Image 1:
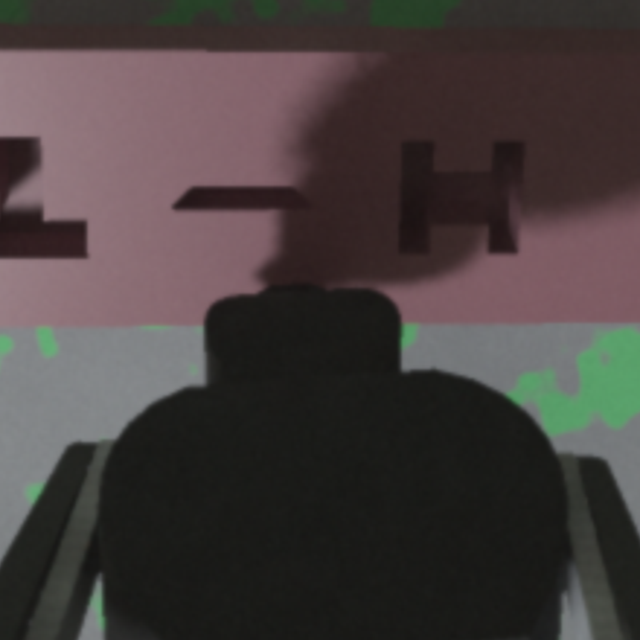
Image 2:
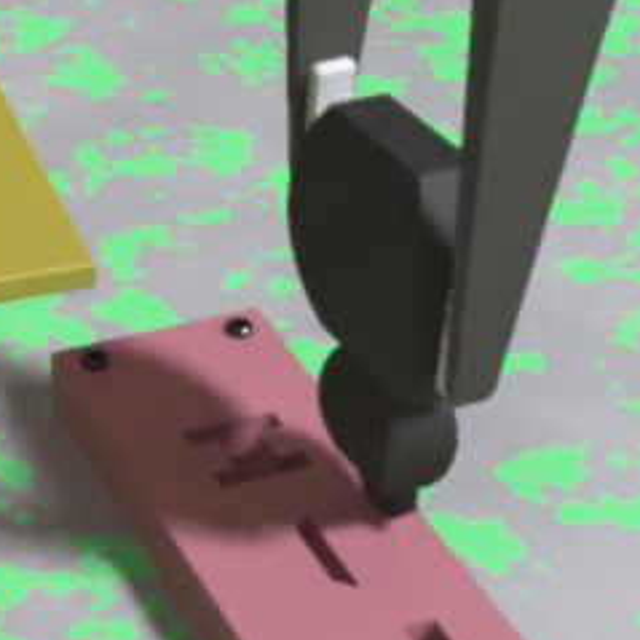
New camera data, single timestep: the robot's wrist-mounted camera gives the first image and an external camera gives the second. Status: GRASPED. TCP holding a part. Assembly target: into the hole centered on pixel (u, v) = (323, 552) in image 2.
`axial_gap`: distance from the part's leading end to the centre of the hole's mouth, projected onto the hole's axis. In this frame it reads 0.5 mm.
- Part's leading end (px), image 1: (289, 288)
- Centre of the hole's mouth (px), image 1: (242, 198)
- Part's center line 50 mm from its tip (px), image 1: (345, 609)
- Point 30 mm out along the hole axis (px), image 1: (230, 335)
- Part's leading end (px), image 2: (380, 507)
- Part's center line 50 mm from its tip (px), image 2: (399, 193)
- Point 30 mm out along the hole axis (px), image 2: (337, 379)
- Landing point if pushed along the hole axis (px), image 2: (380, 510)
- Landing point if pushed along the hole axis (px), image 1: (289, 286)

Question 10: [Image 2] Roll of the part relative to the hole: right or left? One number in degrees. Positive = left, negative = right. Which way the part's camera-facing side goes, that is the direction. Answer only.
-1

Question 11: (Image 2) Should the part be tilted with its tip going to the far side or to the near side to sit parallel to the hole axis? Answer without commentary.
Far side

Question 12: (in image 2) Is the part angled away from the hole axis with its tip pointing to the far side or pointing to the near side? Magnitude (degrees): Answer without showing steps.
Near side, 5 degrees

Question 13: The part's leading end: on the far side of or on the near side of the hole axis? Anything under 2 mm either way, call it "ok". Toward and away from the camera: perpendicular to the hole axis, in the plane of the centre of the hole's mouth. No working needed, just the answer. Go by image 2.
Far side

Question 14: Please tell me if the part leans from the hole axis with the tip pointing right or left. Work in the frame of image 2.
Right

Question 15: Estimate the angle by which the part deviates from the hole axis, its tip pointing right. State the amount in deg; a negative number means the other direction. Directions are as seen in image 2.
2
